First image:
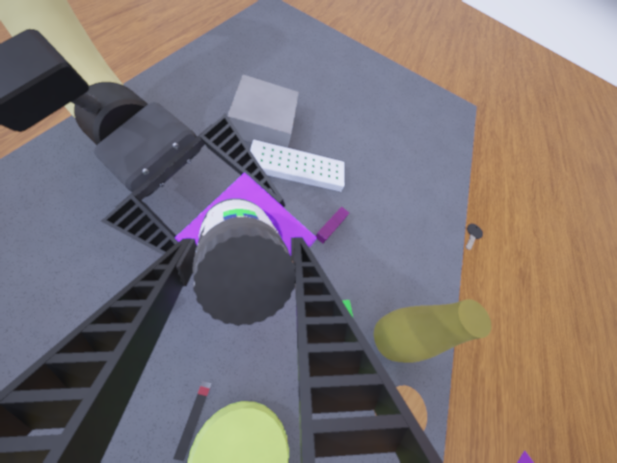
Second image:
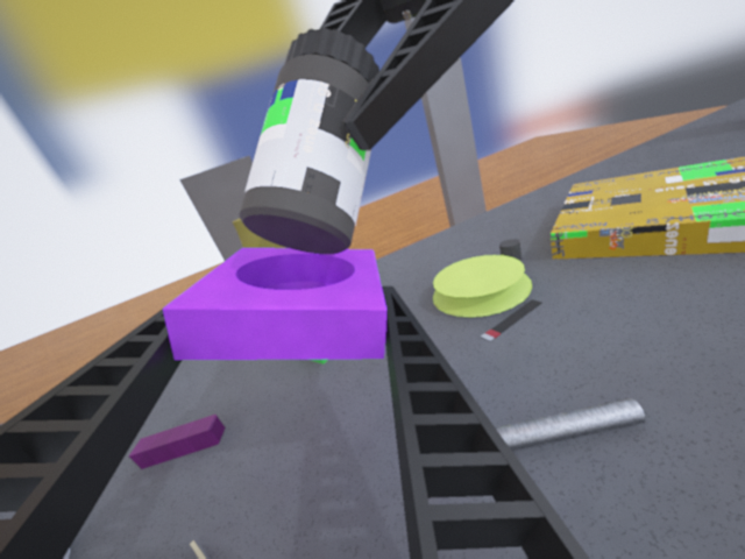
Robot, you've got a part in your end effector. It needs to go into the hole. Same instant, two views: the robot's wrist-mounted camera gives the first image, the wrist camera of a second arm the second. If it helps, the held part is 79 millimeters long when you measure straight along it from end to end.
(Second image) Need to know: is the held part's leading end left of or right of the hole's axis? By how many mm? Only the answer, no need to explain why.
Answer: 0 mm
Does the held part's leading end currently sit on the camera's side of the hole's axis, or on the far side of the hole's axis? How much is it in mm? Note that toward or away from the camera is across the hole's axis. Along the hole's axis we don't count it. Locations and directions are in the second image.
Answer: camera's side, 7 mm
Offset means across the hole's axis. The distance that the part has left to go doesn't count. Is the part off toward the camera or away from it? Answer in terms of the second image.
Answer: toward
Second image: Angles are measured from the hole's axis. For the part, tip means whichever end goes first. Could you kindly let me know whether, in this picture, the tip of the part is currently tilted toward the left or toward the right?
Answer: The tip is tilted toward the left.
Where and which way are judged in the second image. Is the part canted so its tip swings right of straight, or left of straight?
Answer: Left
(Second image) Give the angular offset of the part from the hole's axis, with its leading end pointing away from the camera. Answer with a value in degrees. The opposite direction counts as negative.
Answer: -30
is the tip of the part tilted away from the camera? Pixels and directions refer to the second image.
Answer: no
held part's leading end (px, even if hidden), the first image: [236, 229]
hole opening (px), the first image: [248, 239]
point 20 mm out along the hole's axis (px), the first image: [243, 233]
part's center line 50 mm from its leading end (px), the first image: [242, 257]
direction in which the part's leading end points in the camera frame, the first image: [-0.31, -0.32, 0.90]
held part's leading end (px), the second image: [295, 237]
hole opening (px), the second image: [297, 268]
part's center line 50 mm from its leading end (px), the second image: [321, 130]
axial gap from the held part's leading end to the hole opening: 16 mm
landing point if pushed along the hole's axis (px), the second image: [298, 273]
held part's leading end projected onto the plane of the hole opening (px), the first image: [240, 234]
